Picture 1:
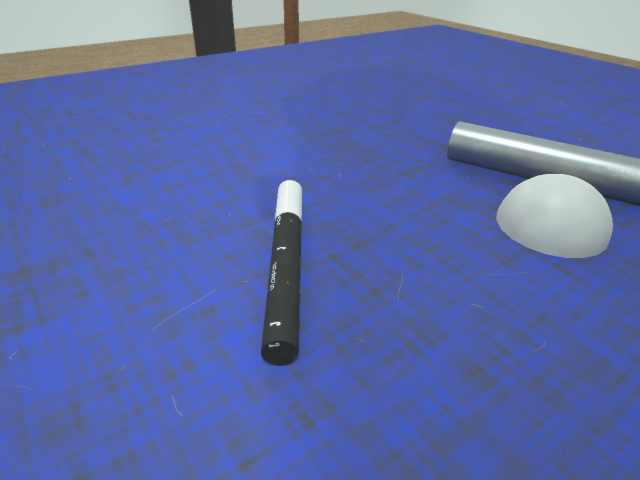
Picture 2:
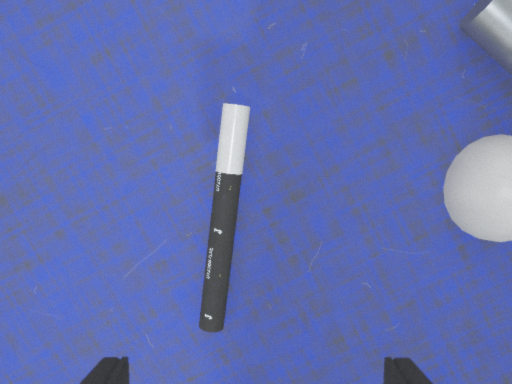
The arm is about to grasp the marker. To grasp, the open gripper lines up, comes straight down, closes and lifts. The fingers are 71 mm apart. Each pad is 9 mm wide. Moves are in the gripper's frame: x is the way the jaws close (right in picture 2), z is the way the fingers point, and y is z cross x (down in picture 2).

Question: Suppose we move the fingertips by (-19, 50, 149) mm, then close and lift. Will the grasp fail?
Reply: No.

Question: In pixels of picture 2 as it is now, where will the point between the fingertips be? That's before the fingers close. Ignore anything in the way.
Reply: (227, 313)
